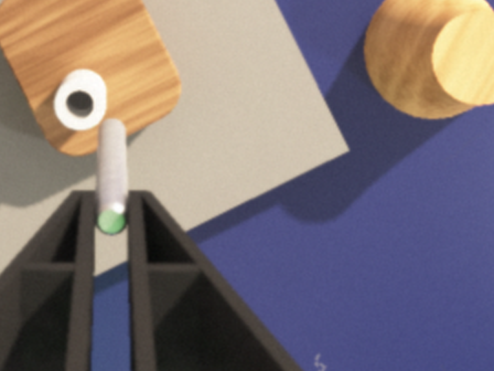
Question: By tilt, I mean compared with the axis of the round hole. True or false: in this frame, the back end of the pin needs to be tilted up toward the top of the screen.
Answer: True

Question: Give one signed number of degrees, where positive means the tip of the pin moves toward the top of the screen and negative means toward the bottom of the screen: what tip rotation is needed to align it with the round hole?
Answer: -10.7

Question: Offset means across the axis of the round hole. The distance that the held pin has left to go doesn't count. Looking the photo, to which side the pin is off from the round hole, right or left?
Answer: Right

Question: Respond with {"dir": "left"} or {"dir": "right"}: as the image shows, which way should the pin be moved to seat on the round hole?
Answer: {"dir": "left"}
